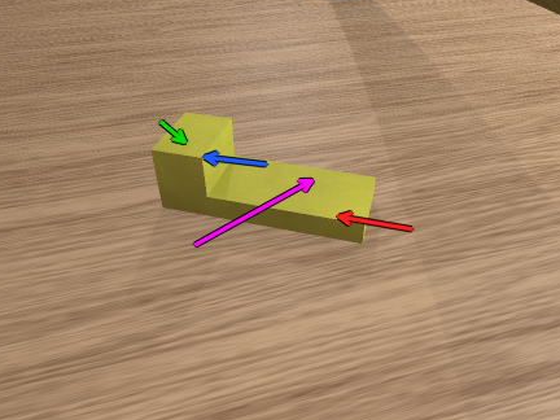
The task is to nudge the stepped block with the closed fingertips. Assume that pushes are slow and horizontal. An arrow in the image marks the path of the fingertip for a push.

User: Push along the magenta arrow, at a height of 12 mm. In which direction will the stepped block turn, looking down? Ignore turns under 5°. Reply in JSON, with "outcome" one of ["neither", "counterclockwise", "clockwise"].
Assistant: {"outcome": "counterclockwise"}
